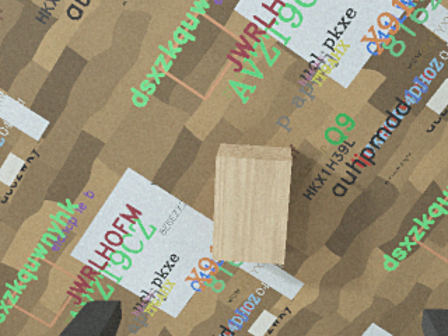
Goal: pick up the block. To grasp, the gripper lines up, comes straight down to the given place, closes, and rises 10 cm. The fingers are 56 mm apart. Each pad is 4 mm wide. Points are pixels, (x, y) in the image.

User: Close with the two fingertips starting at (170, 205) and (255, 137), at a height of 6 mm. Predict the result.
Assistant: It slips out as the fingers close.
